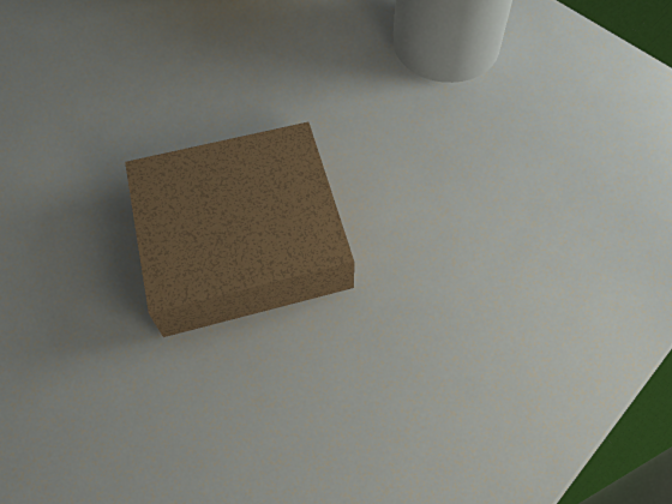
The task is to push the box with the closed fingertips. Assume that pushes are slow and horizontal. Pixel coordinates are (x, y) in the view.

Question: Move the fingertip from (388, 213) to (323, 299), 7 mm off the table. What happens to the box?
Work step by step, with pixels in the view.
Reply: In the view, it goes mostly down.
The center of mass is at (239, 224). Projected to the push's height, it's at (241, 233).
The push's line passes right of the center of mass.
Pushing down, right of the center of mass, turns it clockwise.
Answer: It slides, and turns clockwise by about 25° (seen from above).
